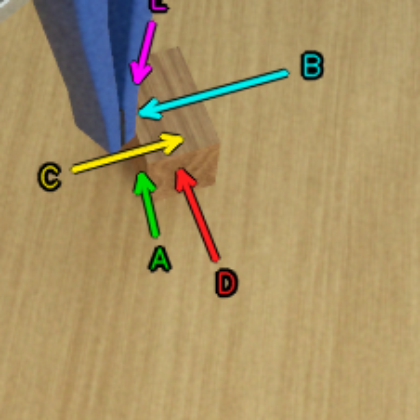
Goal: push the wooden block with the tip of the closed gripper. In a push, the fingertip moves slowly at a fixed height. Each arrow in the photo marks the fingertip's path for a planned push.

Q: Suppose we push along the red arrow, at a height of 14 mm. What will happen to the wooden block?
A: It slides along with almost no turn.
